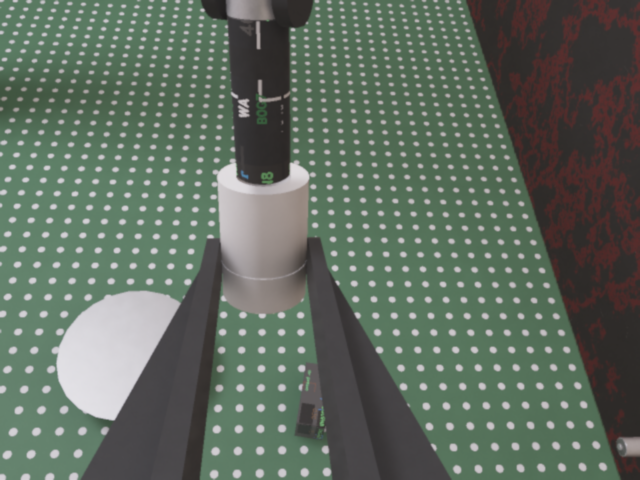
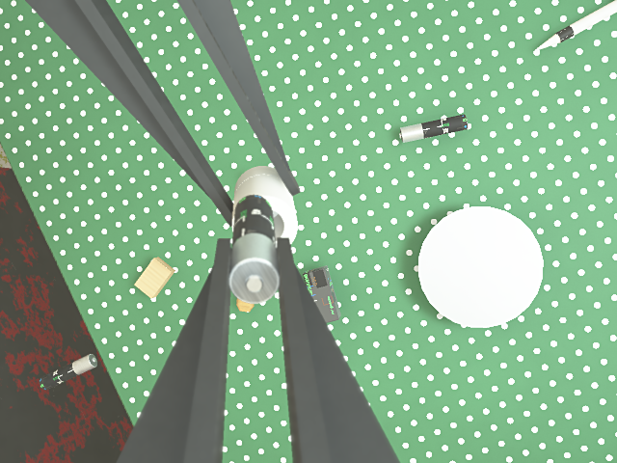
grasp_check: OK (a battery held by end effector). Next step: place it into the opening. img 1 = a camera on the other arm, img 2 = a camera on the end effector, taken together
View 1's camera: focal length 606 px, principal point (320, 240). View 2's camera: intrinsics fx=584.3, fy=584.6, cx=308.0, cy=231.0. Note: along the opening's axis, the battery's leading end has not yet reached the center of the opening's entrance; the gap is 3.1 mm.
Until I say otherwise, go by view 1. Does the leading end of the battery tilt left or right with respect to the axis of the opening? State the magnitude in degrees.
right, 1°
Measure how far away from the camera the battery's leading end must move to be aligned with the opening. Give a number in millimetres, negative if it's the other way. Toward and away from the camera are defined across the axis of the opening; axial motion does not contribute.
7
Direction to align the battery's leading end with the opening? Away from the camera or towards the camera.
away
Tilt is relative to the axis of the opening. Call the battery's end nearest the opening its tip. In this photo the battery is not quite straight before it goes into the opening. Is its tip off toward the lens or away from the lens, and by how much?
Away from the lens, 3°
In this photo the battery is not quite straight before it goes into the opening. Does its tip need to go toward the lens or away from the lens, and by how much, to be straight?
Toward the lens, 3°
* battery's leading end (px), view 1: (263, 174)
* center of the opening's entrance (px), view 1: (263, 175)
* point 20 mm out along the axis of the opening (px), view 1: (262, 77)
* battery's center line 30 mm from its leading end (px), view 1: (258, 11)
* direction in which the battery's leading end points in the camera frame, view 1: [-0.02, 0.85, 0.52]
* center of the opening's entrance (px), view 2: (265, 226)
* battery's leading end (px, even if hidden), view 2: (253, 212)
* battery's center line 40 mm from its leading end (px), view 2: (254, 273)
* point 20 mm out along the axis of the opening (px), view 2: (266, 258)
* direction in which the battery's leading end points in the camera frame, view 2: [-0.09, -0.36, 0.93]
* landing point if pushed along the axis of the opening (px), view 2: (253, 208)
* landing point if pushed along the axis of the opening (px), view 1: (263, 188)
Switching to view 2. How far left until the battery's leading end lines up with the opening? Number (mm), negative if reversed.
-3
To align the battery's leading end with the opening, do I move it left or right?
right
